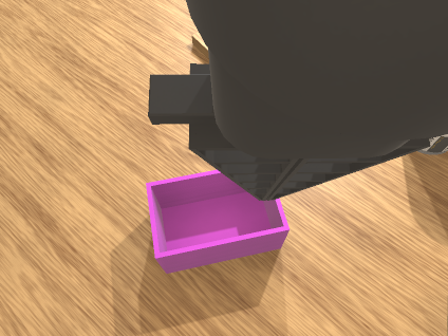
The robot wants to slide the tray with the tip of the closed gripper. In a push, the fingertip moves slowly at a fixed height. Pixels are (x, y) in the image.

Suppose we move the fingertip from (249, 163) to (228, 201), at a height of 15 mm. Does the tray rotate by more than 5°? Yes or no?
Yes
